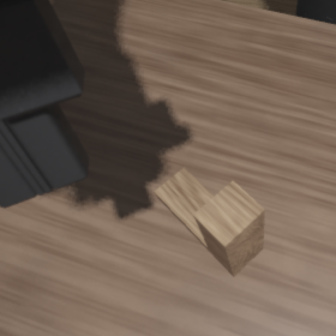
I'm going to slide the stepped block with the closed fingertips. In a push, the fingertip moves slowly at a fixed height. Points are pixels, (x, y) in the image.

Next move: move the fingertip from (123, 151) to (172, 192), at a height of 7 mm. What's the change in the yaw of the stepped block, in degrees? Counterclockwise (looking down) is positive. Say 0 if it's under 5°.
0
